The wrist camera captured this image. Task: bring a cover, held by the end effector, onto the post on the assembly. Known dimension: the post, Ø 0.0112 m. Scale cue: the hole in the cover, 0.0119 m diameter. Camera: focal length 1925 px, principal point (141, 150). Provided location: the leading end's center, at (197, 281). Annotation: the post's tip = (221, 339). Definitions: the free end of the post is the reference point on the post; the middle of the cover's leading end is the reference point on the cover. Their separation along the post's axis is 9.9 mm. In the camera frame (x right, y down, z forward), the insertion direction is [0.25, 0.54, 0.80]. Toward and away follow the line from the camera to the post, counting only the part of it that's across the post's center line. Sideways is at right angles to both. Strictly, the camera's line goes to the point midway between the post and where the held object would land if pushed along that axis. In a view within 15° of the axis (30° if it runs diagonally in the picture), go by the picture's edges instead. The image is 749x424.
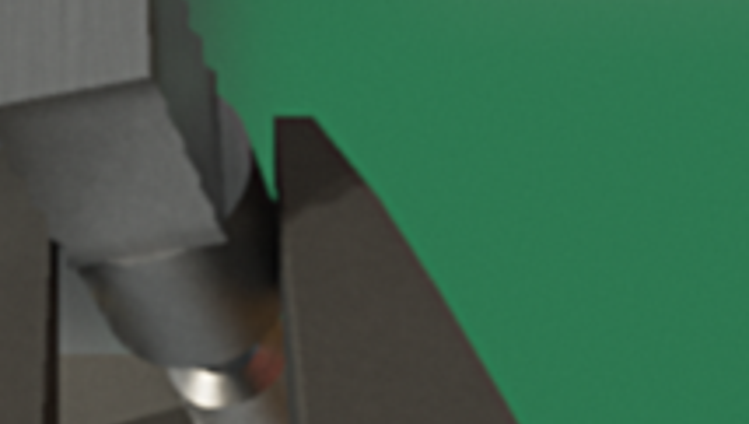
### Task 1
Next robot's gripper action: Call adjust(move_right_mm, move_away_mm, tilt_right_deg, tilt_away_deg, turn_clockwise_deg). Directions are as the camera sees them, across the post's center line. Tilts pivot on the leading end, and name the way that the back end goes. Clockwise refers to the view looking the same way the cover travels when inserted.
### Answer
adjust(-0.3, -0.2, 0, 0, 0)

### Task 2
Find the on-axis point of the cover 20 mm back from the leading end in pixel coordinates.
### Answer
(135, 151)

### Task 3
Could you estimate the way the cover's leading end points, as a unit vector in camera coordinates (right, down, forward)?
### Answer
[0.26, 0.54, 0.80]

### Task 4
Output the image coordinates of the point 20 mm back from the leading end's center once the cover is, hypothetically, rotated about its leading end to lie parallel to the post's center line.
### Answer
(136, 150)

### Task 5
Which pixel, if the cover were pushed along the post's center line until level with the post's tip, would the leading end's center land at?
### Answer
(223, 336)
